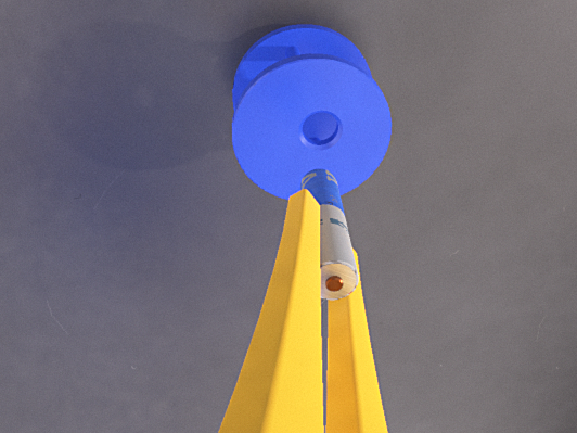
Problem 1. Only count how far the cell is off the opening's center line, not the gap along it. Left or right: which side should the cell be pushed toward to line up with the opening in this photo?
right
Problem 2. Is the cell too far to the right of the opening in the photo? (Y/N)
N
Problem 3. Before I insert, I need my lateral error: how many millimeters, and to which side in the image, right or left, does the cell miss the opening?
4.4 mm, left
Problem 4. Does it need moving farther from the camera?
No.
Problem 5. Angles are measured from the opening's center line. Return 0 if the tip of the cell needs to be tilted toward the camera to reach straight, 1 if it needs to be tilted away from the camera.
0
